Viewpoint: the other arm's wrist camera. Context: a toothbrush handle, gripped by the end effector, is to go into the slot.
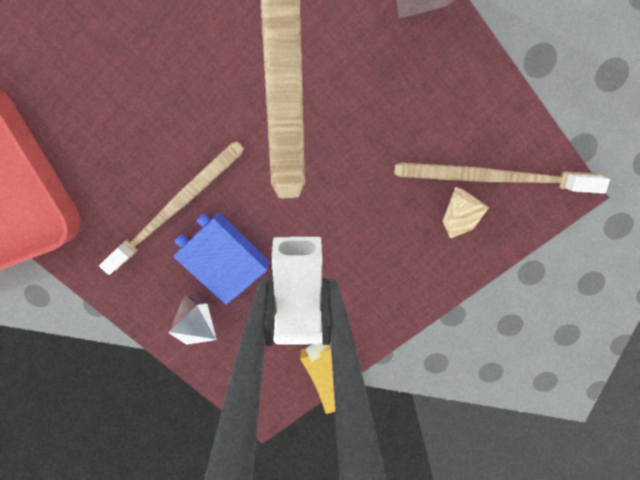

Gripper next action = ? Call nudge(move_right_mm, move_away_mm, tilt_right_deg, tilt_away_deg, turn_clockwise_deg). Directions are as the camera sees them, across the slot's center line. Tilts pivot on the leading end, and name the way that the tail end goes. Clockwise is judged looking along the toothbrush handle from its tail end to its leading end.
nudge(2.0, 0.9, 0, -19, 5)
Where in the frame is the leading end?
(288, 196)
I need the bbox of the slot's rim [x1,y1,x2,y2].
[278, 240, 315, 255]
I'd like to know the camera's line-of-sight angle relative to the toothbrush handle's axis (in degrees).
75°
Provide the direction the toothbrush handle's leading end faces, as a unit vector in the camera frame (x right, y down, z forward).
[0.02, 0.94, 0.35]
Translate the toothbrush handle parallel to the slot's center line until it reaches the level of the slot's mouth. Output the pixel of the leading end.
(290, 249)
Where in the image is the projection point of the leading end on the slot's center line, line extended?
(295, 194)
